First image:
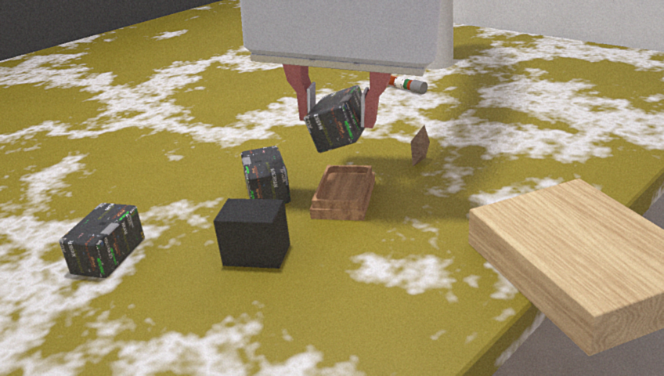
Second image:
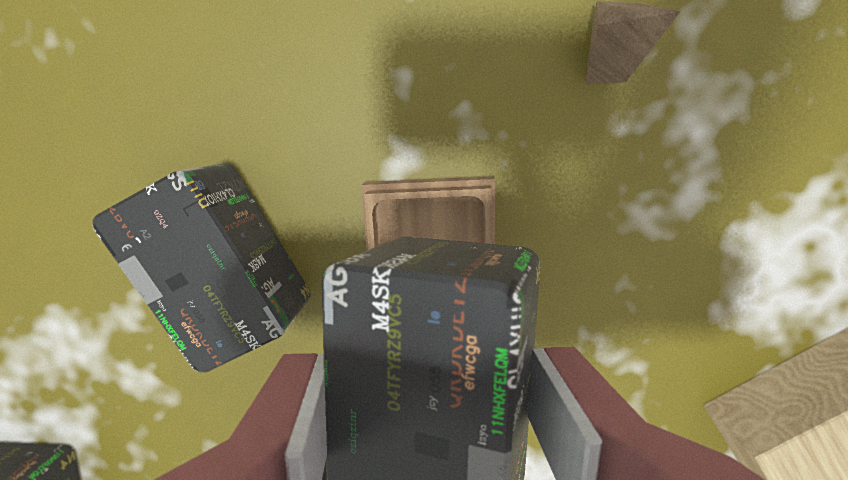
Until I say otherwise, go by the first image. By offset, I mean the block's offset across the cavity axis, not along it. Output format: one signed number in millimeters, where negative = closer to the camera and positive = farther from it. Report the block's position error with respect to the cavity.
-3.8

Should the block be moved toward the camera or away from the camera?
away from the camera

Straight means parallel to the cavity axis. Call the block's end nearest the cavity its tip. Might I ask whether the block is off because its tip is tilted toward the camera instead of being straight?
Yes

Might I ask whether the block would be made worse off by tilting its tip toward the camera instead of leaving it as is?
Yes

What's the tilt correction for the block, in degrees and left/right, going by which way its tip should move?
17° left

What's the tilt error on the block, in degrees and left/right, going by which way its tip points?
17° right

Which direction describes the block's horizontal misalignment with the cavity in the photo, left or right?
Right
